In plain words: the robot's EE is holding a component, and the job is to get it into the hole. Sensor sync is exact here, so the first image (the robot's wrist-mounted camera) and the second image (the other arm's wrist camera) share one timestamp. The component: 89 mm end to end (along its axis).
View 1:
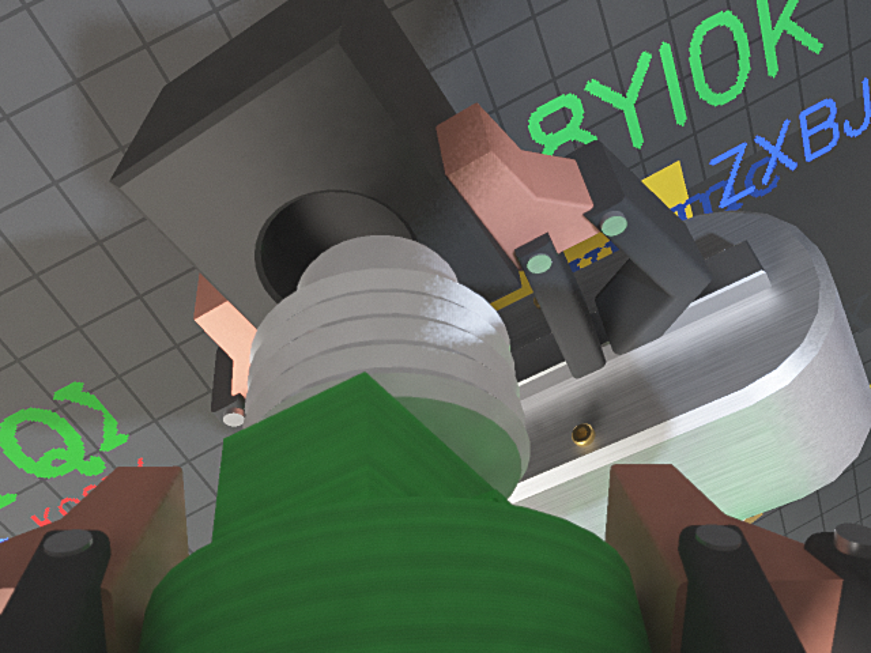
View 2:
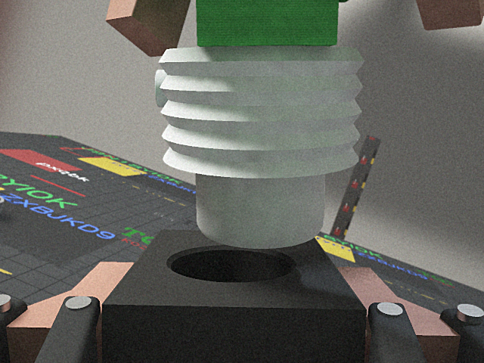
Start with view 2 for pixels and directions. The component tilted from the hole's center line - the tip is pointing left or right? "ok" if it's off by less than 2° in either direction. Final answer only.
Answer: ok
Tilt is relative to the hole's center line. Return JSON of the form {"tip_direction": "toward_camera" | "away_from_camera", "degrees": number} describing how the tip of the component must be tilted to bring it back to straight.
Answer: {"tip_direction": "toward_camera", "degrees": 8}
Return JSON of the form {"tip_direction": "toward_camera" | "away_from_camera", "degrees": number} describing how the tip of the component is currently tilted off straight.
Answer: {"tip_direction": "away_from_camera", "degrees": 8}
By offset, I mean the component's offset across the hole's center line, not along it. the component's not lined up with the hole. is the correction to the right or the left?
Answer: to the left
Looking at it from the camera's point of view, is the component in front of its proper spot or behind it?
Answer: front
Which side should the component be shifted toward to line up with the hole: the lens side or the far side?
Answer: the far side
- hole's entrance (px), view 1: (338, 263)
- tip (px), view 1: (378, 294)
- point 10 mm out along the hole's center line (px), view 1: (335, 296)
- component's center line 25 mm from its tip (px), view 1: (384, 411)
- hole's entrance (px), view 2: (231, 261)
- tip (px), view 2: (259, 225)
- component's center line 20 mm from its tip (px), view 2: (260, 135)
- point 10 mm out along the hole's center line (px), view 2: (232, 218)
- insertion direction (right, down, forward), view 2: [-0.02, 0.99, 0.10]
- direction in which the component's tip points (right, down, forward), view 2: [0.01, 0.97, 0.24]
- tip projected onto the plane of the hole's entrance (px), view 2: (258, 266)
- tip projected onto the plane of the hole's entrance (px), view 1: (379, 263)
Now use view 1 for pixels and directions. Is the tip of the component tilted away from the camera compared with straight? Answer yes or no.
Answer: no
